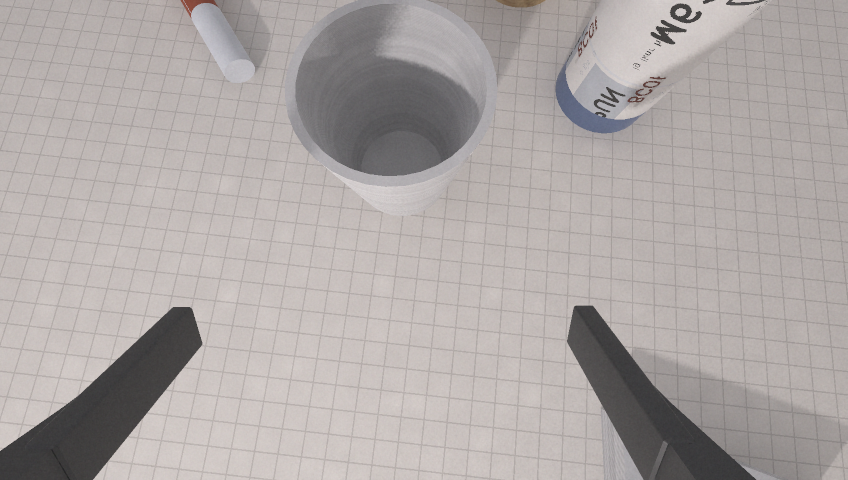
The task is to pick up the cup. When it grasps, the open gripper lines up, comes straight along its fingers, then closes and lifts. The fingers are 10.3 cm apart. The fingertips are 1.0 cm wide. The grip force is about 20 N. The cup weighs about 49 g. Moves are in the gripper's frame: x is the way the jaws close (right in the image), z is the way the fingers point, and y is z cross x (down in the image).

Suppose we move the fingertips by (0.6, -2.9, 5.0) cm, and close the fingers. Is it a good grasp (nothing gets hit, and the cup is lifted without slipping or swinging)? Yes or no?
No

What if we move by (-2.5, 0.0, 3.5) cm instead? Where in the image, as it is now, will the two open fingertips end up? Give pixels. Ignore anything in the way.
(182, 266) and (466, 265)

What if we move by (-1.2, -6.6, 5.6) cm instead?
(205, 67) and (505, 68)
